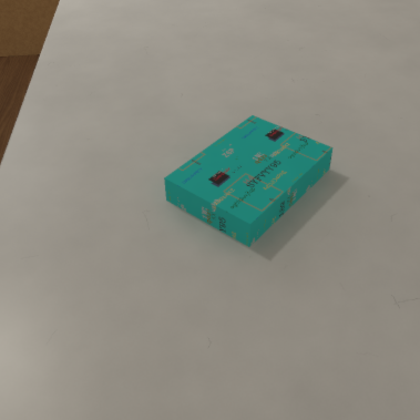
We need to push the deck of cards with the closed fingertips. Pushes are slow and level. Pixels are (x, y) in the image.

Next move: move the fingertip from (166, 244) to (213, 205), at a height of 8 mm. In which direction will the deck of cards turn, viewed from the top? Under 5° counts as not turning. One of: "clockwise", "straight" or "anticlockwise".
straight

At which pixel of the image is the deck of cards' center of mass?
(251, 173)
